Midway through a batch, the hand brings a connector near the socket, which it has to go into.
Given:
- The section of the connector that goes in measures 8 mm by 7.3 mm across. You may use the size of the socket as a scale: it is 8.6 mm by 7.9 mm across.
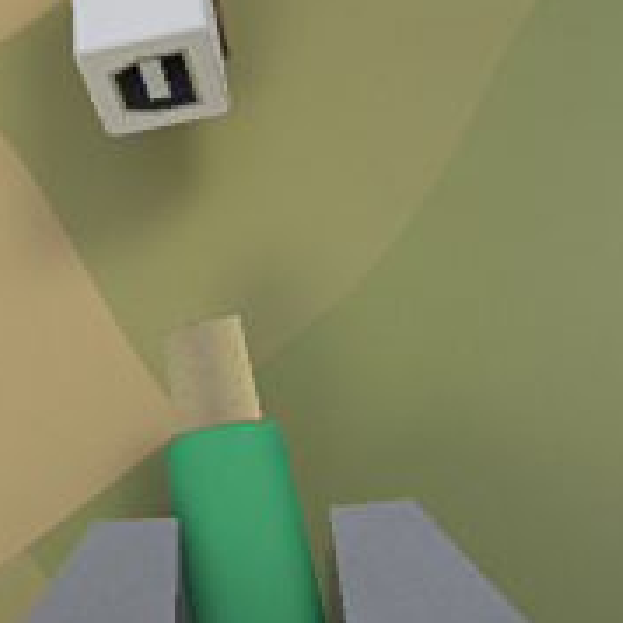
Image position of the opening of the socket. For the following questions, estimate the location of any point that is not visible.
(155, 84)
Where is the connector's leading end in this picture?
(202, 340)
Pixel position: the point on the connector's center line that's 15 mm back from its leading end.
(229, 482)
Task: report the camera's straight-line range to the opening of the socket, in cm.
12.1 cm
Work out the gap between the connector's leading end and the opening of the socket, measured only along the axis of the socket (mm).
30.4
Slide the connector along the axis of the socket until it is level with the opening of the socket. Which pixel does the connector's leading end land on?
(173, 100)
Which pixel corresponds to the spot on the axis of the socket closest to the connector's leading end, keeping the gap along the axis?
(181, 327)
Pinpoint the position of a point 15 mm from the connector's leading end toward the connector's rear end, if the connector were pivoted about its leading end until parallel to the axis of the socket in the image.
(219, 485)
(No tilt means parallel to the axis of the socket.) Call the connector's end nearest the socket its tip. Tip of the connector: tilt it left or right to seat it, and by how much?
Right by 3°
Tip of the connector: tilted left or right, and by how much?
Left by 3°
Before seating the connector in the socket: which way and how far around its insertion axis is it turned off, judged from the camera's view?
clockwise 8°
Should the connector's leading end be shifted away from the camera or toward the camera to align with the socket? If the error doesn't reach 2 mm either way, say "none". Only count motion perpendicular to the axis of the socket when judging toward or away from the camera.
toward
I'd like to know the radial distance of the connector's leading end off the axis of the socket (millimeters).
3.5
